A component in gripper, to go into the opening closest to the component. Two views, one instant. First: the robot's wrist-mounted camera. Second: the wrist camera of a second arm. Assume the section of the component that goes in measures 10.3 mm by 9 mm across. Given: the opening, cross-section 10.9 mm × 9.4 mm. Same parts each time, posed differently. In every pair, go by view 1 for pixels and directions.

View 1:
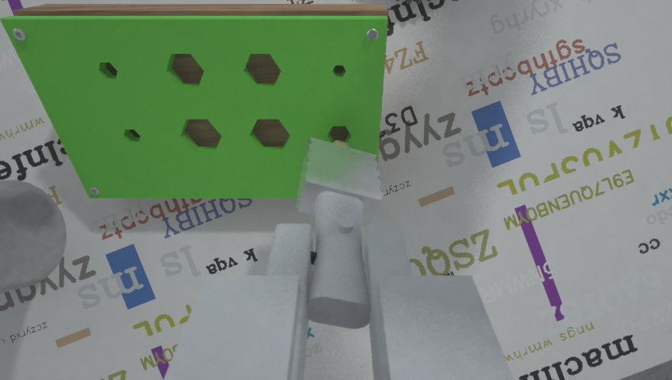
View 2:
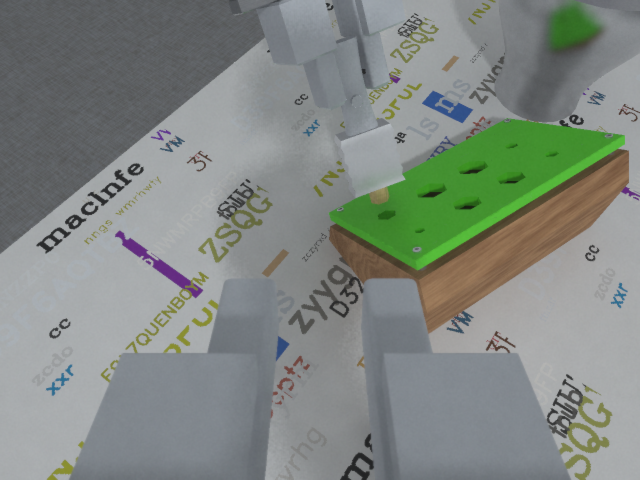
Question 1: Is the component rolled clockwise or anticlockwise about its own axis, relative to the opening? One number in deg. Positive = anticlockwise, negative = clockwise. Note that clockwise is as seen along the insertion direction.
-17

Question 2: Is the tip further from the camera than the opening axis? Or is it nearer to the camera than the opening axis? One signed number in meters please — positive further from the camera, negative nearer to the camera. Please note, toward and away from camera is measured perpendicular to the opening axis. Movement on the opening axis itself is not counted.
0.0026
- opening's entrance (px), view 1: (339, 136)

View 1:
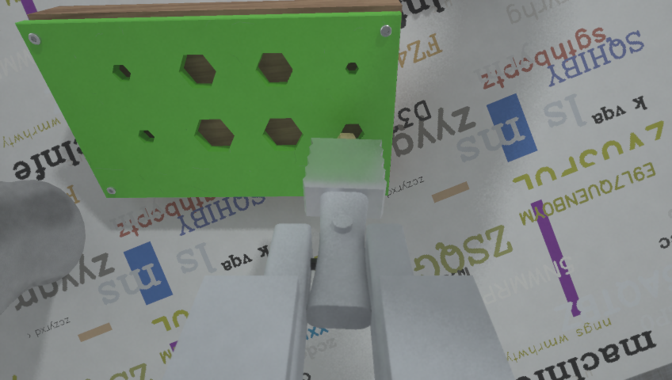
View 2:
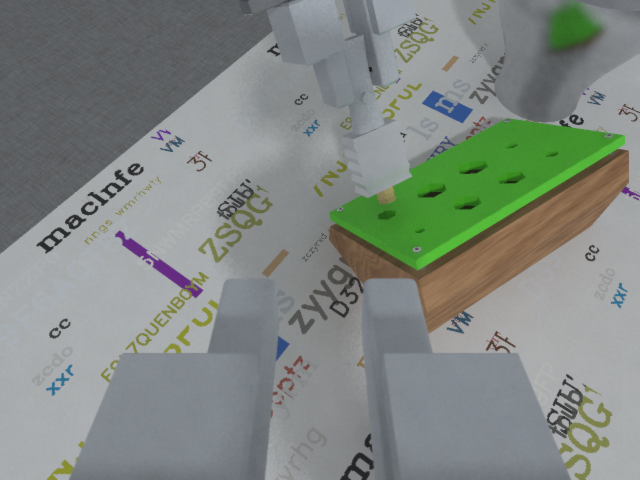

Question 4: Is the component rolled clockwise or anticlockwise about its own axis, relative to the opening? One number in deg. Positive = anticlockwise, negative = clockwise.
-2

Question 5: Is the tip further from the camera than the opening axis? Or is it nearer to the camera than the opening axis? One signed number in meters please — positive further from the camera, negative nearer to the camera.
-0.0002
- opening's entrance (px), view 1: (352, 133)

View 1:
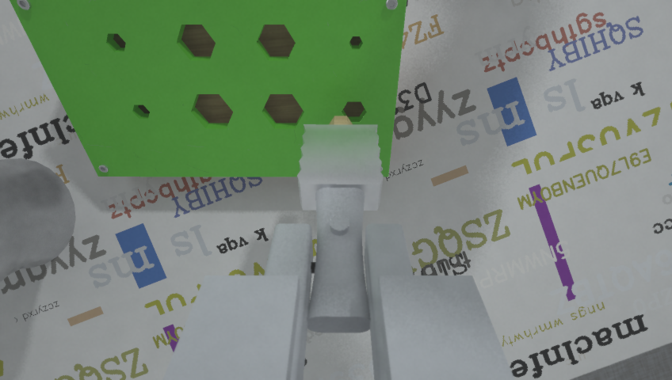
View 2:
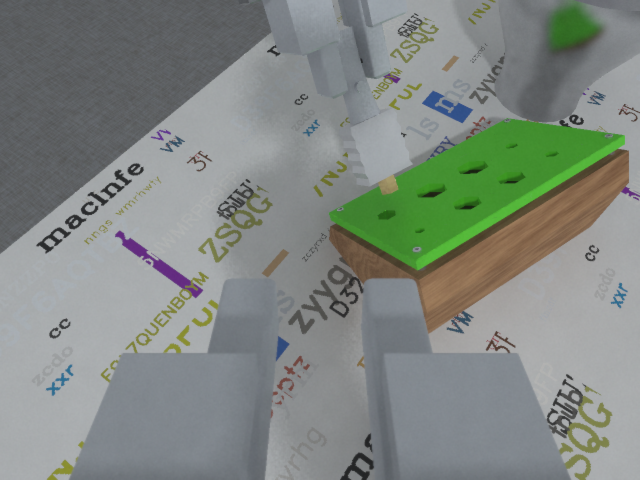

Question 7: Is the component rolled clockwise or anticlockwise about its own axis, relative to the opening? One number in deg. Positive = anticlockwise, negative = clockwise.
0
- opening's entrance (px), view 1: (354, 112)

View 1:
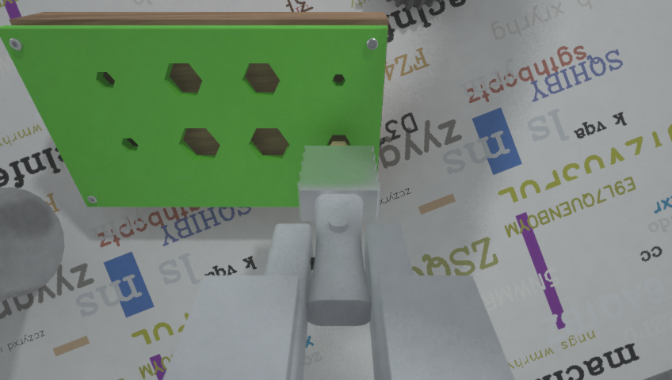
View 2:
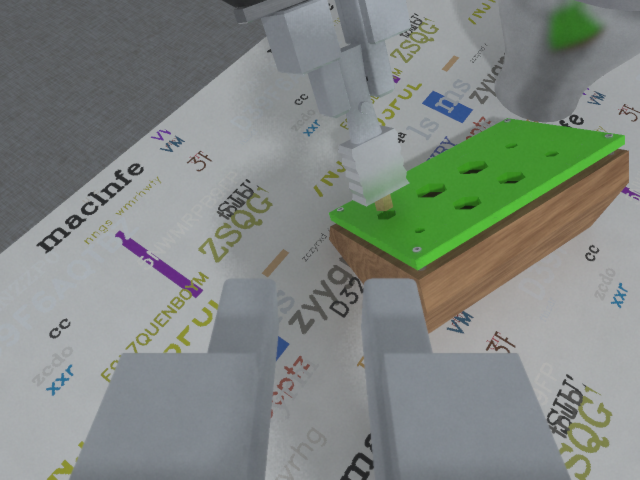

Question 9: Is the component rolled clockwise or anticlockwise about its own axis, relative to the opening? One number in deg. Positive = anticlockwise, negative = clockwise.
0

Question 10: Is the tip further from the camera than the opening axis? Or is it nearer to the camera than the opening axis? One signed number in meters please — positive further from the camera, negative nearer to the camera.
0.0000
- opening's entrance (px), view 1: (338, 145)

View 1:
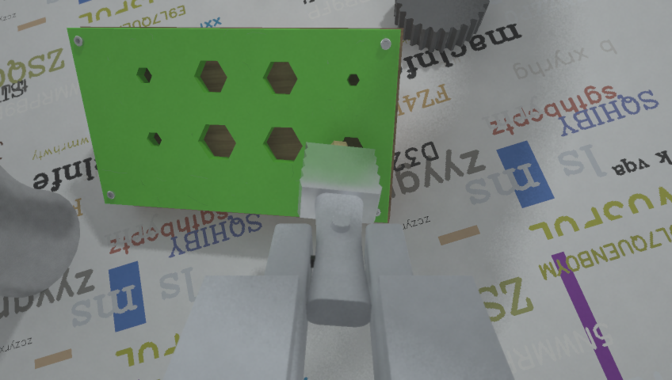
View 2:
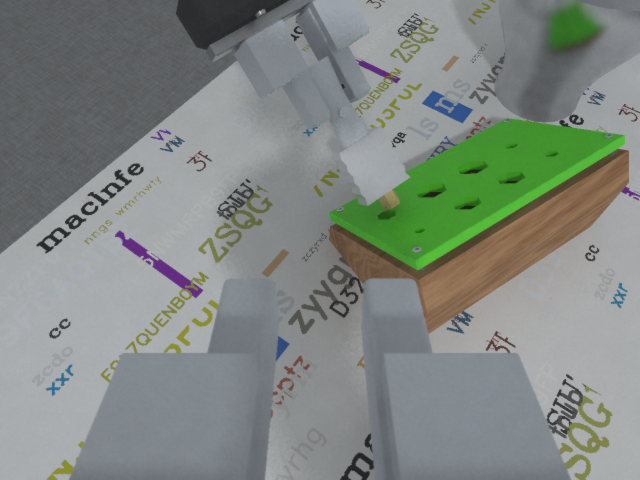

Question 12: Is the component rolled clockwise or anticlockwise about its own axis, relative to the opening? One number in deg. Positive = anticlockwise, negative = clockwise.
-6

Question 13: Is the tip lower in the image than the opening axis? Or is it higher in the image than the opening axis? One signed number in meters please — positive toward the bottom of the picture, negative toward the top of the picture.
0.0003
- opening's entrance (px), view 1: (351, 148)
